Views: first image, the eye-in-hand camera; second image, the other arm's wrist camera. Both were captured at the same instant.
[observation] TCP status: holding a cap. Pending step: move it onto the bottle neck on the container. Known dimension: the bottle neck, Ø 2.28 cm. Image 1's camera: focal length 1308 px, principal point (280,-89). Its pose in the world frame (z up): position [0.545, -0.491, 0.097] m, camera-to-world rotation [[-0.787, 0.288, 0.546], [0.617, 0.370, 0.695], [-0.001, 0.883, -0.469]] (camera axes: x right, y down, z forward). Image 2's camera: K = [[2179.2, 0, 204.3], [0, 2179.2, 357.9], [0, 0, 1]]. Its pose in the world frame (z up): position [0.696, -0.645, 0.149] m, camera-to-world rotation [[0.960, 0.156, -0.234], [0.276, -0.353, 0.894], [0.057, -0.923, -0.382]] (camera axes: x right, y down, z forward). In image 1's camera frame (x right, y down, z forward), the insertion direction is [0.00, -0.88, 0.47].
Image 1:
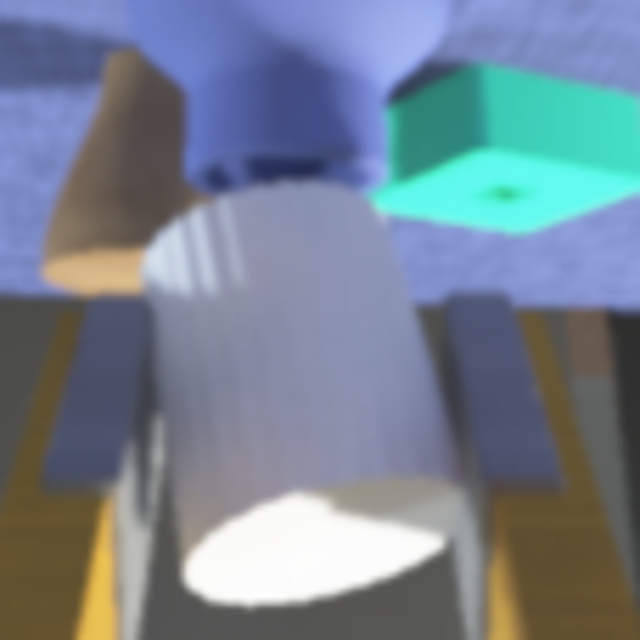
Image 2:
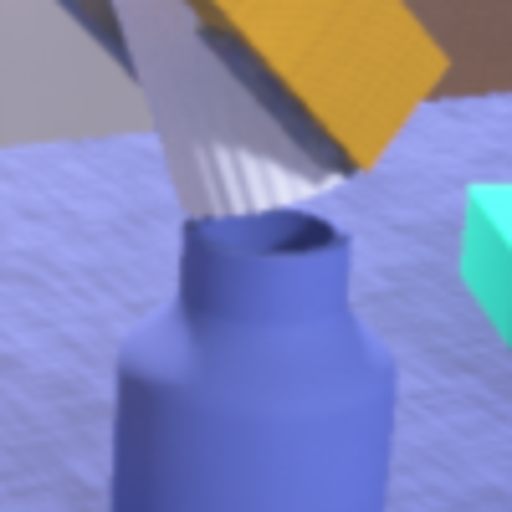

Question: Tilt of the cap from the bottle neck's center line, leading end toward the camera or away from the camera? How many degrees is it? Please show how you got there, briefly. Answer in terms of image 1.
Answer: If it were straight, the cap would be seen about 77° from end-on
It's seen about 61° from end-on
Its rear end leans 77 - 61 = 16° toward the camera, so its leading end points away from the camera
Final answer: 16° away
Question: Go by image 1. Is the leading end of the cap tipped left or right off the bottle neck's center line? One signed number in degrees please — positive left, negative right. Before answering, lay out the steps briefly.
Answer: Leading end at (265,254)
30 mm back along its center line: (330,538)
If it were straight, that would be at (263,563)
The difference has a component of 65.2 px right
At about 10.41 px/mm, that's 65.2 / 10.41 = 6.3 mm
Its rear end leans asin(6.3 / 30) = 12° that way, so its leading end points left
Final answer: 12
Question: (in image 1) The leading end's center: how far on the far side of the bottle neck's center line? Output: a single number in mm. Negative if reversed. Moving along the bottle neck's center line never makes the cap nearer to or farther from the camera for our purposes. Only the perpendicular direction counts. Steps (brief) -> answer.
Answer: Image 1: leading end at (265,254), bottle neck at (286,180)
Image 2: leading end at (279,173), bottle neck at (267,227)
Let g be the gap along the axis, d the offset away from image 1's camera, and s the offset to the right in image 1
s ≈ -2.3 mm
In image 1 it looks 7.9 mm out along the axis: 0.96 g + 0.28 d = 7.9
In image 2 it looks 1.1 mm across the axis (right is positive): 0.78 d - 0.62 s = 1.1
Solving: g = 8.4 mm, d = -0.4 mm
Final answer: -0.4
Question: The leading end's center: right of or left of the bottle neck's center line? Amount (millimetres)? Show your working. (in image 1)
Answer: Leading end at (265,254), bottle neck at (286,180)
Gap along the axis ≈ 8.4 mm
Pushed straight on, it lands at (266,179)
Its miss has a component of 20.4 px left
Scale that way ≈ 8.9 px/mm
Offset = 20.4 / 8.9 = 2.3 mm
Final answer: 2.3 mm left
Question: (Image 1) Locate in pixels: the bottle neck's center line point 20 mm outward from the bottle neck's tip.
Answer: (287,367)
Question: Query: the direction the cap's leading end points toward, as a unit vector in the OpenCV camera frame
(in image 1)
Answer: [-0.21, -0.70, 0.69]
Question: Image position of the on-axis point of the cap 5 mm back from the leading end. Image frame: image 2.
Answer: (268,137)
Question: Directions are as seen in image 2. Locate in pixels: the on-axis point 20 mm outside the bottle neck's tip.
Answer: (277,82)
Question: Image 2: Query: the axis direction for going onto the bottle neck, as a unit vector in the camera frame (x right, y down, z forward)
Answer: [-0.06, 0.92, 0.38]
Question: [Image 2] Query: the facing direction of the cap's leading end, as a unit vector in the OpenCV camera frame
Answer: [0.29, 0.89, 0.36]
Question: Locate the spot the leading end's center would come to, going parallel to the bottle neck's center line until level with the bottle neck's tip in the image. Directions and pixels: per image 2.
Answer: (275,233)
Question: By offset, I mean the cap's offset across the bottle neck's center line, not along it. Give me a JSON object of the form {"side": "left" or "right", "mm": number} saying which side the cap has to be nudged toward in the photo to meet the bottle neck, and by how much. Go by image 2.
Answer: {"side": "left", "mm": 1.1}
